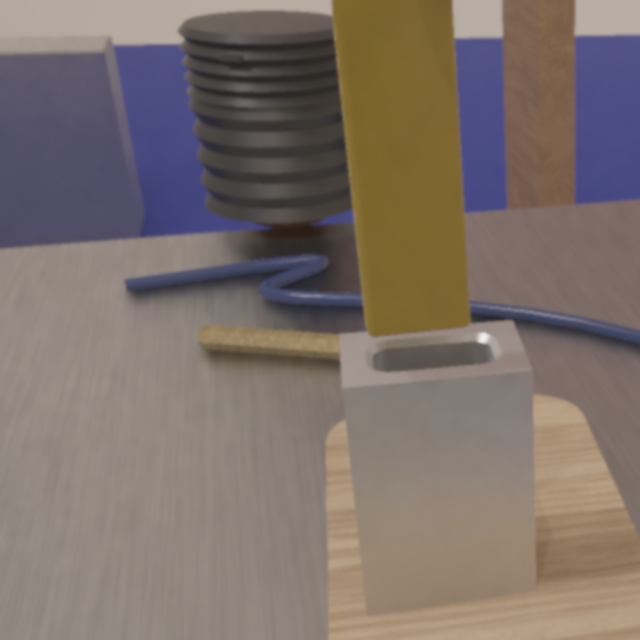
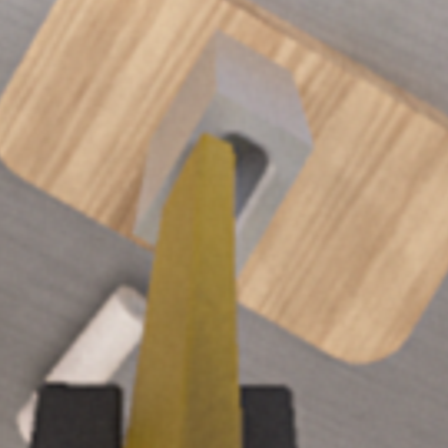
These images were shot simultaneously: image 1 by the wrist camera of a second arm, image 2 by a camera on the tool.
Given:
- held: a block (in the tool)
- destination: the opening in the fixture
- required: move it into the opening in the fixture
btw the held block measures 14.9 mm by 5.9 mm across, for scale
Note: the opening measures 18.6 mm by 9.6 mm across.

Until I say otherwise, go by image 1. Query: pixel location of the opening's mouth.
(433, 351)
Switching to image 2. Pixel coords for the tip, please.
(197, 178)
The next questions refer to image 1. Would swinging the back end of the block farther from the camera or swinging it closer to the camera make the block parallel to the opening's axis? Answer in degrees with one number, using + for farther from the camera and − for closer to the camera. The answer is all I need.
1.3
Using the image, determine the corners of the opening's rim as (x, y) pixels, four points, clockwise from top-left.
(371, 343), (488, 334), (497, 359), (374, 370)
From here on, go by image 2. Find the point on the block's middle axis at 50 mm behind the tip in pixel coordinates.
(183, 370)
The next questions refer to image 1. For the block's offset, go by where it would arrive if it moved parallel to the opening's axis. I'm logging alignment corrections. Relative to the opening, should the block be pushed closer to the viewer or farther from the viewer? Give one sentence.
It should be pushed farther from the viewer.
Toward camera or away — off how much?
7 mm toward the camera.
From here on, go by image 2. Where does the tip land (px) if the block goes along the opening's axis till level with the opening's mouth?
(198, 159)
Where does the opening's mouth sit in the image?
(223, 190)
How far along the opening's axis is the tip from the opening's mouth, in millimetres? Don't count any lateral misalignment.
8 mm
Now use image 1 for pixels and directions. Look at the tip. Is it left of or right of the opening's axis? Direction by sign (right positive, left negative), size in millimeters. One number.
-2
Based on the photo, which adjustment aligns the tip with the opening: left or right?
right
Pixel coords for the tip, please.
(418, 325)
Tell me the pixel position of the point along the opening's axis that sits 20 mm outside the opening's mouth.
(426, 231)
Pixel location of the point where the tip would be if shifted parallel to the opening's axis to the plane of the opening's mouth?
(421, 371)
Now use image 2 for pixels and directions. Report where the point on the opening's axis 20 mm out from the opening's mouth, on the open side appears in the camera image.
(225, 250)
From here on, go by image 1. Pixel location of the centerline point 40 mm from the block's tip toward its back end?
(395, 48)
